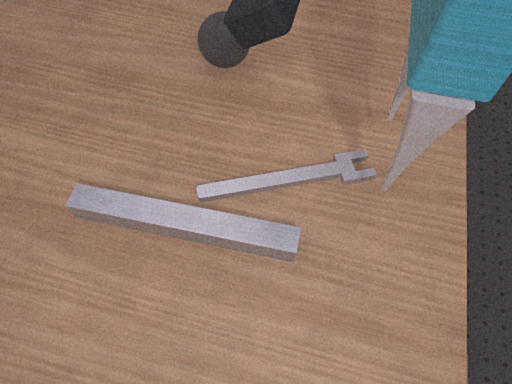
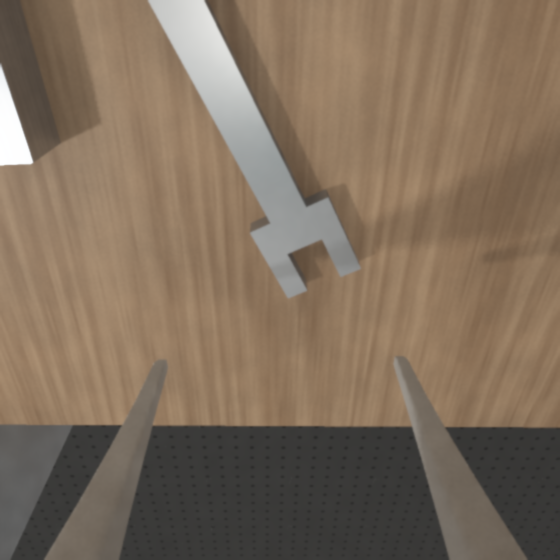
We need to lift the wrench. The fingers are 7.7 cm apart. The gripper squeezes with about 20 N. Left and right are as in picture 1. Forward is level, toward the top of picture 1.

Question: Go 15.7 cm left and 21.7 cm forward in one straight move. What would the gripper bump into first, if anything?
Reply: The ball
